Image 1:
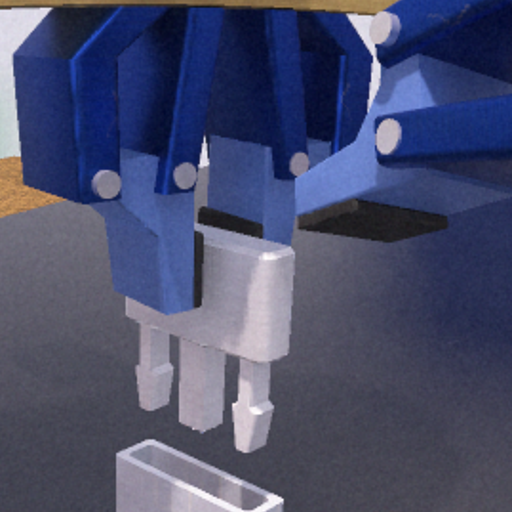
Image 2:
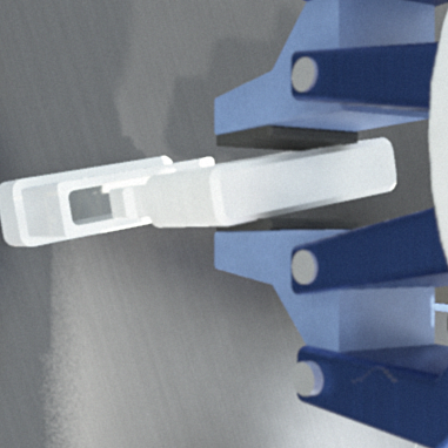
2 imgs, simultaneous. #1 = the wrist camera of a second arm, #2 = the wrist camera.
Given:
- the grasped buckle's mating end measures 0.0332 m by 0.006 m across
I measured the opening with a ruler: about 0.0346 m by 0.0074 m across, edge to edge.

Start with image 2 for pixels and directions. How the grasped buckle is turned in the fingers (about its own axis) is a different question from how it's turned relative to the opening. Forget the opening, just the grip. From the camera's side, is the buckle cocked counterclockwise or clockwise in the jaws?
counterclockwise
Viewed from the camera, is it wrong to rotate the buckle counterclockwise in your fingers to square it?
Yes
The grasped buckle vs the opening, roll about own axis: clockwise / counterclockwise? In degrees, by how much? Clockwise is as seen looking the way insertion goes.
0 degrees
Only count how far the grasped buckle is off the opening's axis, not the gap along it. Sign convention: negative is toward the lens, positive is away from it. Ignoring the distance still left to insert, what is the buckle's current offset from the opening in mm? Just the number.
0.7
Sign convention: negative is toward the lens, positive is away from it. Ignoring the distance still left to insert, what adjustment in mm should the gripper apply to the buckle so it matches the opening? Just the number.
-0.7
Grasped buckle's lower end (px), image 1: (200, 424)
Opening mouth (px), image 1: (196, 476)
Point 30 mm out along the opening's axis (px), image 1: (200, 340)
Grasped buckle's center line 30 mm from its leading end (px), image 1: (204, 282)
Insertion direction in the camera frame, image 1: [-0.01, 0.90, 0.44]
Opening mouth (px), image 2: (142, 195)
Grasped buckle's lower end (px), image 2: (176, 192)
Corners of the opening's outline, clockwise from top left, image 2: (66, 191), (206, 166), (211, 199), (72, 226)
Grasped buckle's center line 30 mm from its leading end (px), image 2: (272, 182)
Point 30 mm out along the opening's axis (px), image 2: (226, 187)
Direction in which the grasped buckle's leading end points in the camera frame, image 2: [-0.45, 0.00, 0.89]
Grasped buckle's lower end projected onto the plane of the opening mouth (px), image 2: (145, 194)
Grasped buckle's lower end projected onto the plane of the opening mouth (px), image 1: (198, 477)
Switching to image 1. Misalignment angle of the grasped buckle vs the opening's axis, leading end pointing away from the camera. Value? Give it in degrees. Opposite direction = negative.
0
